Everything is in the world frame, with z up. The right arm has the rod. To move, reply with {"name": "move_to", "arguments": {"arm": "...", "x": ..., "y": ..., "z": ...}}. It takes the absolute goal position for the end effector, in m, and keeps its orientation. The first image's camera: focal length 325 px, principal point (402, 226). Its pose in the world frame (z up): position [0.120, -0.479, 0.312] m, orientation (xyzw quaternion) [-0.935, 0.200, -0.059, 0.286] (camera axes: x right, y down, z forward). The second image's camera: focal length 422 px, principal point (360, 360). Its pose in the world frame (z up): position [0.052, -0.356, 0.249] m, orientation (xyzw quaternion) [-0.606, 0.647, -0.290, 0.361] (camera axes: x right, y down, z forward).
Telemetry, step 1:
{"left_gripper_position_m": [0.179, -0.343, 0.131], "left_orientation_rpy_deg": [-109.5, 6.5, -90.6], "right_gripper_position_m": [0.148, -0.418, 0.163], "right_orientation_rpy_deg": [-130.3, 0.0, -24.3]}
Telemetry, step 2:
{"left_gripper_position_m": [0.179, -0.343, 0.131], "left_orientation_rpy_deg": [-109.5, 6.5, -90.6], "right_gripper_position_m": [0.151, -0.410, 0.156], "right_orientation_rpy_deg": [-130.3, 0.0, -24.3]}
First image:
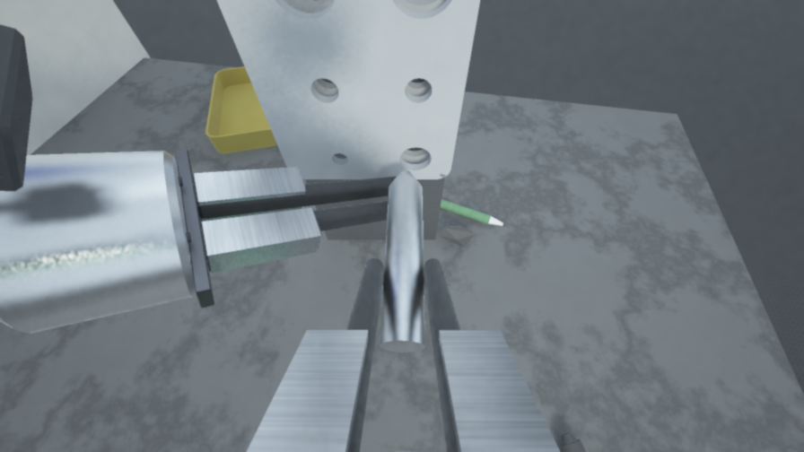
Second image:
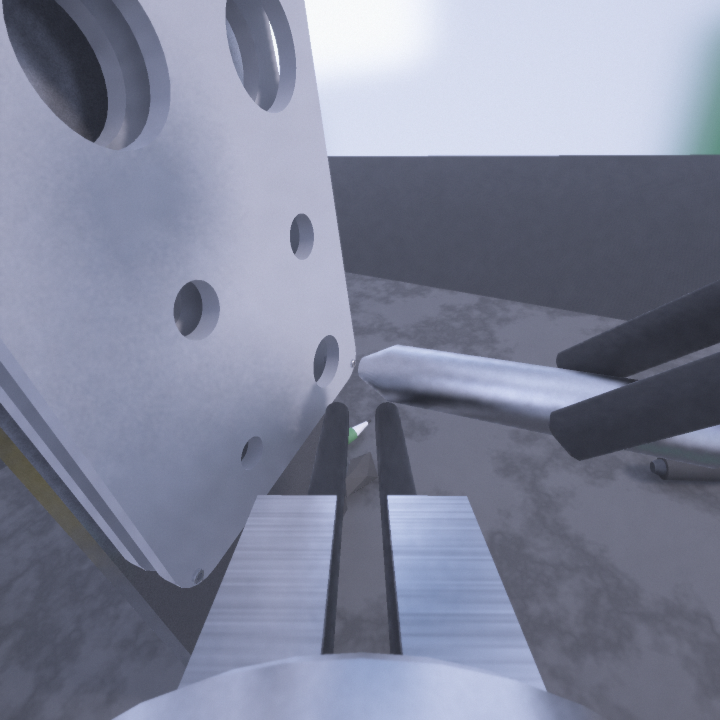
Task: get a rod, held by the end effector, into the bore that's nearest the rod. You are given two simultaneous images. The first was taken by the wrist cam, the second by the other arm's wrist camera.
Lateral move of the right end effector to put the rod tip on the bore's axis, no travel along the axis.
{"name": "move_to", "arguments": {"arm": "right", "x": 0.157, "y": -0.413, "z": 0.150}}
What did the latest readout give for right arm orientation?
[-130.3, 0.0, -24.3]
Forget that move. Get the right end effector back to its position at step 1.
{"name": "move_to", "arguments": {"arm": "right", "x": 0.148, "y": -0.418, "z": 0.163}}
